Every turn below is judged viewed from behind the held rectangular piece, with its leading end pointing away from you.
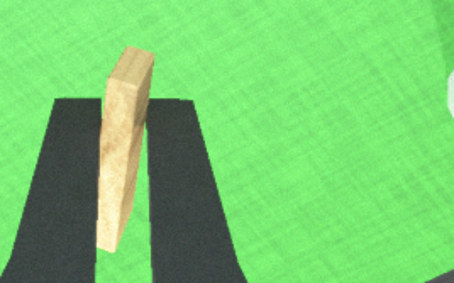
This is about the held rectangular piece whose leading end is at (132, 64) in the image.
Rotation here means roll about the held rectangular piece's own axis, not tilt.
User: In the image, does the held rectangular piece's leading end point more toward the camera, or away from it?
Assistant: toward
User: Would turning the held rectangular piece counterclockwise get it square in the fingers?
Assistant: no
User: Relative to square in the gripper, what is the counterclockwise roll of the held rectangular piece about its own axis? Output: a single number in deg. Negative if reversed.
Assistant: 18
